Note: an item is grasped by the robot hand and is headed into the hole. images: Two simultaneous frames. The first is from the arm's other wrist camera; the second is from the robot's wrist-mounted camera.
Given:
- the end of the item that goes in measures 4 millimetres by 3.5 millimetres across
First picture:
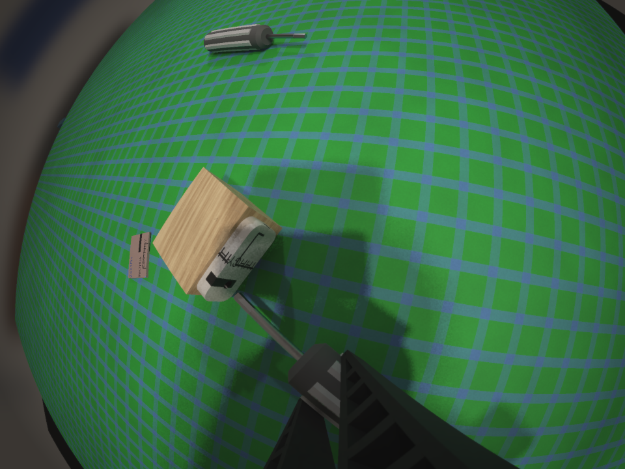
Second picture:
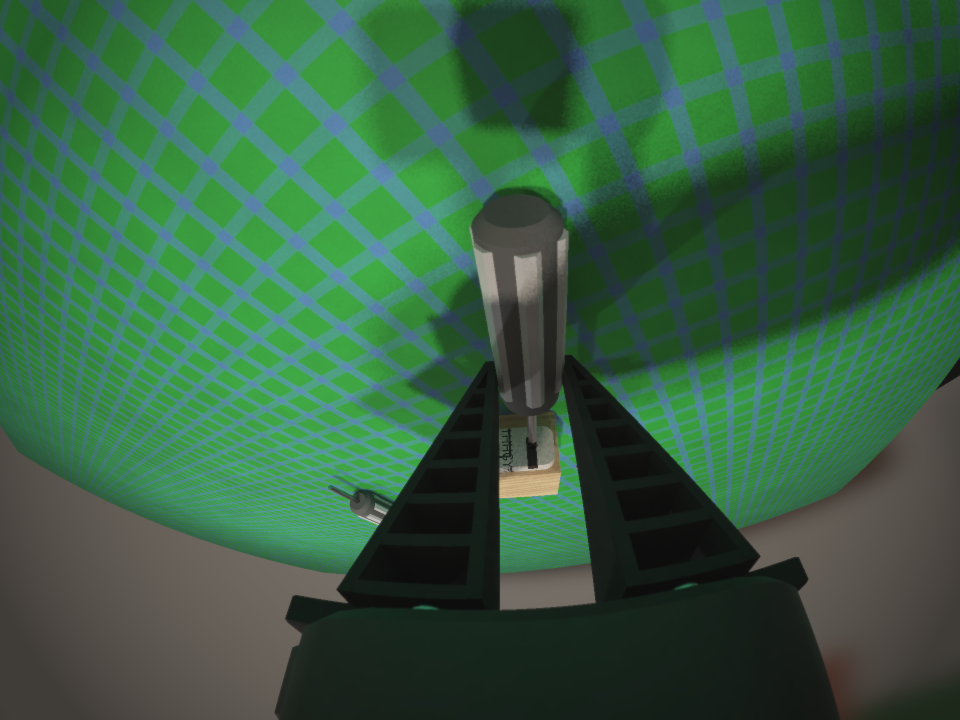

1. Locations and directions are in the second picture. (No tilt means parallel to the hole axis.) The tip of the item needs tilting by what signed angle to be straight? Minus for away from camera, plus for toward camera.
-2°

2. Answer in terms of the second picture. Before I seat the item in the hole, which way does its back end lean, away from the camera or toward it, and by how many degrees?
Away from the camera, by 2 degrees.
